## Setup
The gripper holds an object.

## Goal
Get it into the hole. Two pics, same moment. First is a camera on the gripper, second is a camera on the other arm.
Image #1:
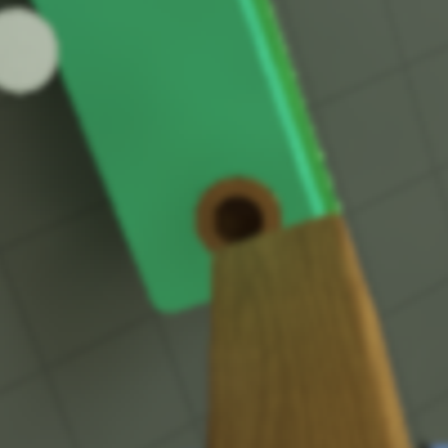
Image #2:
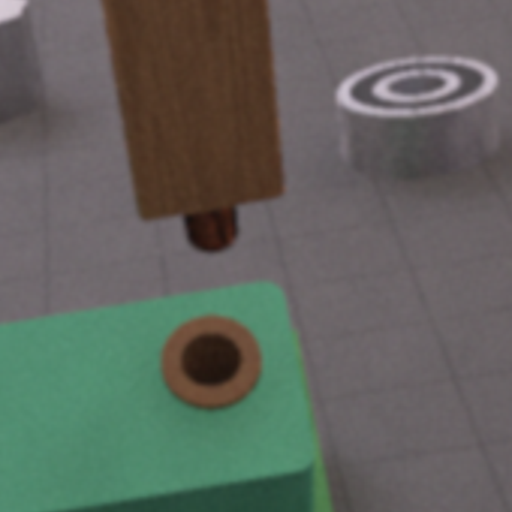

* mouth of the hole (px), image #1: (238, 220)
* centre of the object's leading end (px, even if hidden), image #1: (291, 256)
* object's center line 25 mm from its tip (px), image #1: (297, 308)
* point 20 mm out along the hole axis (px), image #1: (232, 258)
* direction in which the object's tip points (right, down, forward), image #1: [-0.02, -0.27, 0.96]
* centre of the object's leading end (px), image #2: (212, 232)
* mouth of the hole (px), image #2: (211, 359)
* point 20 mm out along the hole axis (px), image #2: (203, 288)
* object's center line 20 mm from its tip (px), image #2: (200, 141)
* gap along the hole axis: 0.0198 m
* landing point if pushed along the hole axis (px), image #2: (219, 305)
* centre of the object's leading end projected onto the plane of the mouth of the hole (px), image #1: (291, 219)
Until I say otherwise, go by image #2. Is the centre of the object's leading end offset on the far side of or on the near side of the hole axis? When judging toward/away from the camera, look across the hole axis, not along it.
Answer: far side
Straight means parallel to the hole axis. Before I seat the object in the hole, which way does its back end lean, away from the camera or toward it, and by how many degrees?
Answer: Away from the camera, by 2.7 degrees.
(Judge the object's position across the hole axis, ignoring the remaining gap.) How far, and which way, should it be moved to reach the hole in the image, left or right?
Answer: 2.0 mm left
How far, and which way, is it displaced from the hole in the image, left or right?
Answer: 2.0 mm right
